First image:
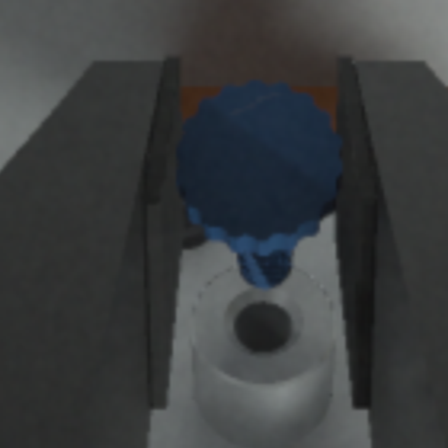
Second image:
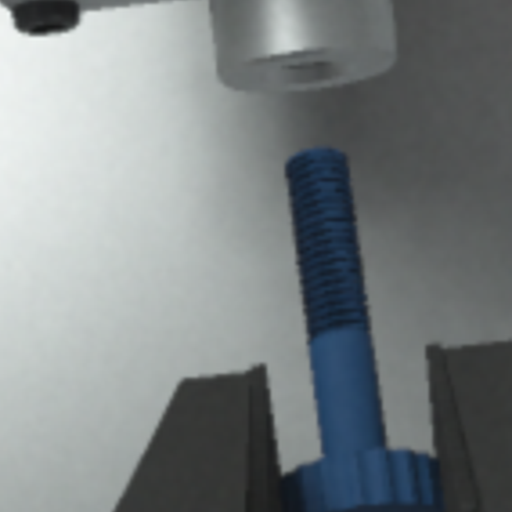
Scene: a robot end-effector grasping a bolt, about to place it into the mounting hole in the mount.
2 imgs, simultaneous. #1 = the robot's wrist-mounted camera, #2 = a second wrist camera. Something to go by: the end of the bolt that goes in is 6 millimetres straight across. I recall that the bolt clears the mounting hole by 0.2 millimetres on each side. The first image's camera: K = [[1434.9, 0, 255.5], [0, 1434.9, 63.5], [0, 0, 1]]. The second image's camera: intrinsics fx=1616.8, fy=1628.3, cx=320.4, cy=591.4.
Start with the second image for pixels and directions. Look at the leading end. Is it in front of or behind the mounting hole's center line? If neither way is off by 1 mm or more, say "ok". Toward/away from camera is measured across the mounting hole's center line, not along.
Behind

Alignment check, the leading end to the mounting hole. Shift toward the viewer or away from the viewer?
Toward

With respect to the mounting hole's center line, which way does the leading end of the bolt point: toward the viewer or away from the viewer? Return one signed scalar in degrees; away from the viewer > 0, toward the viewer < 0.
19
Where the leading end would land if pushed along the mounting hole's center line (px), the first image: x=265, y=300
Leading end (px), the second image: x=315, y=162
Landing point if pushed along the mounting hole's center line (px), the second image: x=306, y=79
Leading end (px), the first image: x=265, y=262
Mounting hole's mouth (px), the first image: x=263, y=321
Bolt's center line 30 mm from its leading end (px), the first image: x=259, y=174
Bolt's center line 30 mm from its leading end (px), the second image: x=358, y=478
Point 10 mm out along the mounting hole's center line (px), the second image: x=321, y=188
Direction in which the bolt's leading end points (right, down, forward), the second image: [-0.12, -0.97, 0.22]
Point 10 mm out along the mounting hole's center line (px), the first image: x=263, y=269
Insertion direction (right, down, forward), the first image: [0.00, 0.67, 0.75]

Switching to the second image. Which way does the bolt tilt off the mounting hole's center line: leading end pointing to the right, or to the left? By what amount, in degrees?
Left, 1°
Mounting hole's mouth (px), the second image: x=308, y=73

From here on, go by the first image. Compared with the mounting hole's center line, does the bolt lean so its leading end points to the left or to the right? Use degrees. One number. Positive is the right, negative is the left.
1
